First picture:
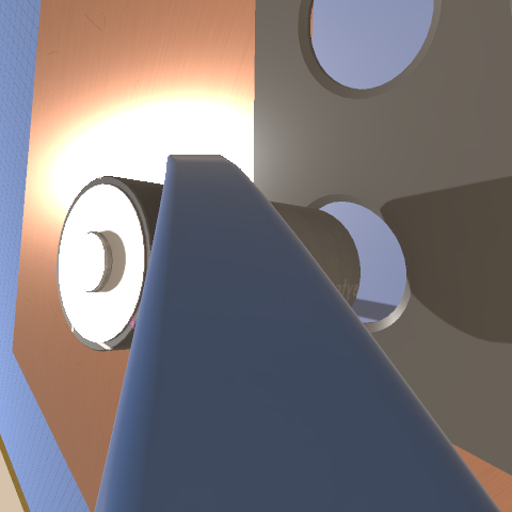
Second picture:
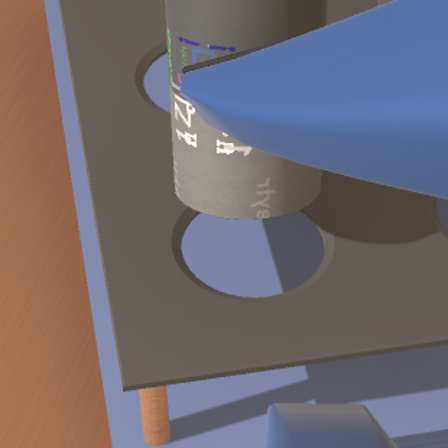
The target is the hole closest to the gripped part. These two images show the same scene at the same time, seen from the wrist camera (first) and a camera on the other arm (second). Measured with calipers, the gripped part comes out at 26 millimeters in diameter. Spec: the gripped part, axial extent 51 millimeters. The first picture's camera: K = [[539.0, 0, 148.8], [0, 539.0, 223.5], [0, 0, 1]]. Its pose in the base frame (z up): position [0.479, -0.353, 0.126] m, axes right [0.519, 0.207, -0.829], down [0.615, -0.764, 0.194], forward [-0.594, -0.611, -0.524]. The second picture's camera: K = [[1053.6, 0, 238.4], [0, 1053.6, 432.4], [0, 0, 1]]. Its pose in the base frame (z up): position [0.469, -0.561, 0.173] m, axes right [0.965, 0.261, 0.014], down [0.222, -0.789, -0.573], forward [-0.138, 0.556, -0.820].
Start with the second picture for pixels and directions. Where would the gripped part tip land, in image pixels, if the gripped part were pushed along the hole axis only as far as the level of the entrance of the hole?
[246, 236]

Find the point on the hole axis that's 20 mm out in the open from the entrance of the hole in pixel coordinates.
[256, 156]

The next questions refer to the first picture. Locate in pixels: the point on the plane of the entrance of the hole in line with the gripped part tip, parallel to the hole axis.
[341, 257]

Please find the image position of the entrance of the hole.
[344, 264]

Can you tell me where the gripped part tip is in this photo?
[303, 270]

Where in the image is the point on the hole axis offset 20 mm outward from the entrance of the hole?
[279, 287]

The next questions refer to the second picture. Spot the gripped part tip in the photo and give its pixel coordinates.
[247, 187]

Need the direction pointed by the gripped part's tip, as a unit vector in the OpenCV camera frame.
[0.01, 0.78, 0.62]

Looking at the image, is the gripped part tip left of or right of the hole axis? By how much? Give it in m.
left, 0.0013 m

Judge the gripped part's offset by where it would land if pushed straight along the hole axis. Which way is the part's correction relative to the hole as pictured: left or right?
Right

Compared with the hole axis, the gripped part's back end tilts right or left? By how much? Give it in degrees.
left, 2°

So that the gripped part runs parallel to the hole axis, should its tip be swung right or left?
left

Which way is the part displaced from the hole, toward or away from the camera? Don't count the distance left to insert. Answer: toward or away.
away

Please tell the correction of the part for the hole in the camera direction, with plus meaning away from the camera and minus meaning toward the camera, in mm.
-0.9 mm

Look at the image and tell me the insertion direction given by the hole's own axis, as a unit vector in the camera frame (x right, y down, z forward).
[-0.01, 0.57, 0.82]

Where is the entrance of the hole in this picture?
[253, 240]

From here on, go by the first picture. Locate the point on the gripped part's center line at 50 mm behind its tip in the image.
[96, 262]

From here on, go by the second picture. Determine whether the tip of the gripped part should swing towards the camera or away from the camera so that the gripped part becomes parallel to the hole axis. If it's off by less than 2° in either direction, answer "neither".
away

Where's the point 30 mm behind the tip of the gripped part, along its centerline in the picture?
[246, 14]

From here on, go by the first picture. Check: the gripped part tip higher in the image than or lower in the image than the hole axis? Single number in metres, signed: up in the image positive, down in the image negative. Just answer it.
+0.0016
